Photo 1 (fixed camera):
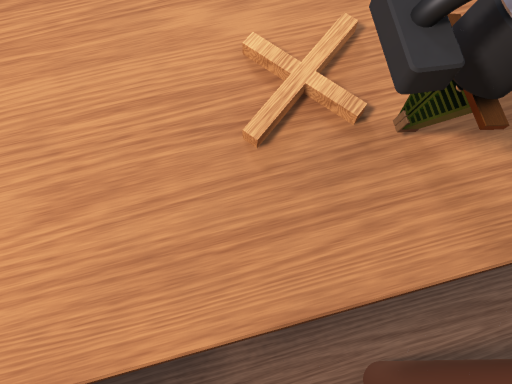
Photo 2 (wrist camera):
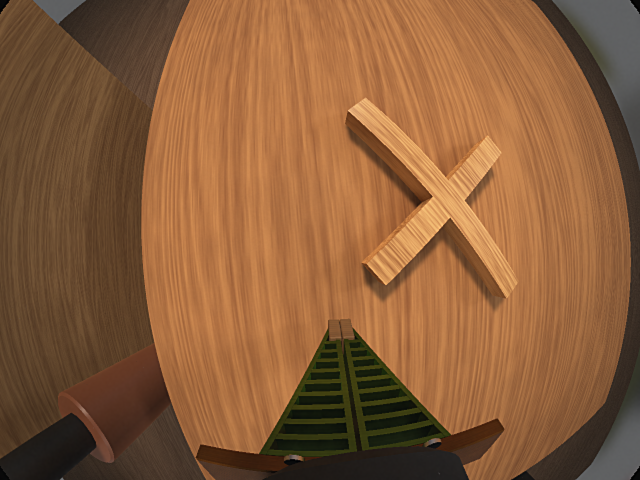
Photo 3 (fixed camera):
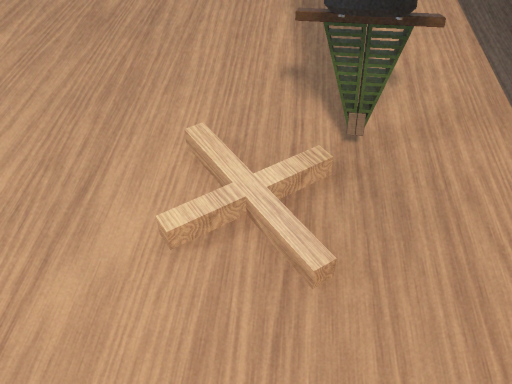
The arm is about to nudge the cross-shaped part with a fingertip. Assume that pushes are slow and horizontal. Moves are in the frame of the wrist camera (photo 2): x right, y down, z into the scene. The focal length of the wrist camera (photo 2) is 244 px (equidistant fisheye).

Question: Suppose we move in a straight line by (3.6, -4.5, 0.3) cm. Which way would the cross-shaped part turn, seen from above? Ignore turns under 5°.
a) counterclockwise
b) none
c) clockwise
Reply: b

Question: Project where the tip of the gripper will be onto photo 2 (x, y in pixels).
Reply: (405, 248)

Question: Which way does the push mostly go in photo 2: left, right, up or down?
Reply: up
